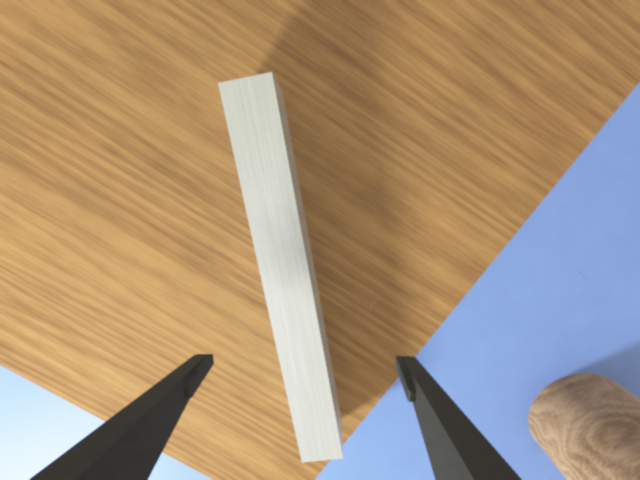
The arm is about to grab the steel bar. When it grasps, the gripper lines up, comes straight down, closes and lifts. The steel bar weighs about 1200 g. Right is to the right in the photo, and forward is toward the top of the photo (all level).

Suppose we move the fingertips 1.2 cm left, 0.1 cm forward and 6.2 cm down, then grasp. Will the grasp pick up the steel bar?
Yes.

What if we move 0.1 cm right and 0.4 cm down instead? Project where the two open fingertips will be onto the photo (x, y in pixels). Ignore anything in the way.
(220, 351) and (394, 353)

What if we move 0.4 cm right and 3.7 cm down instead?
(253, 311) and (385, 311)
